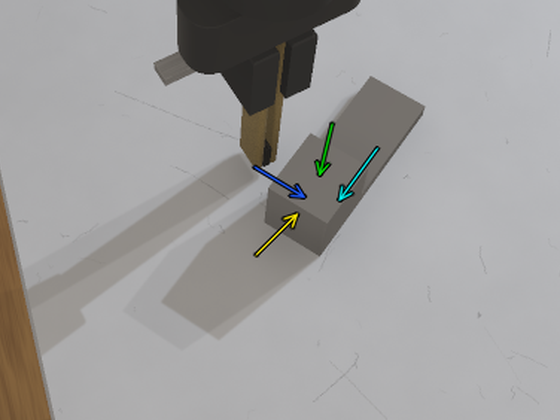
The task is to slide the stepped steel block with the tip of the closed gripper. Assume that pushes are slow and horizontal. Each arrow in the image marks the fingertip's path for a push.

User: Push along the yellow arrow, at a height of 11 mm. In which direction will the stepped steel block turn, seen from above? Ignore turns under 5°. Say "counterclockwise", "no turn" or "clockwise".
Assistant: no turn
